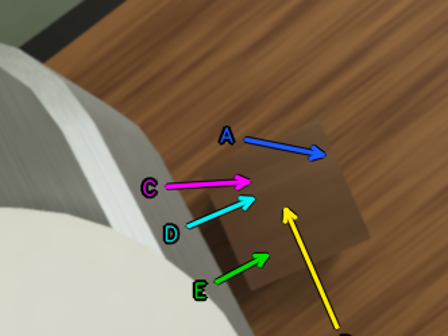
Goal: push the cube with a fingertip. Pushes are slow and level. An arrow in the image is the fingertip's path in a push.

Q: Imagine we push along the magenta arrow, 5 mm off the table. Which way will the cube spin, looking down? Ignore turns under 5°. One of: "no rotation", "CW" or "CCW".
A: CW
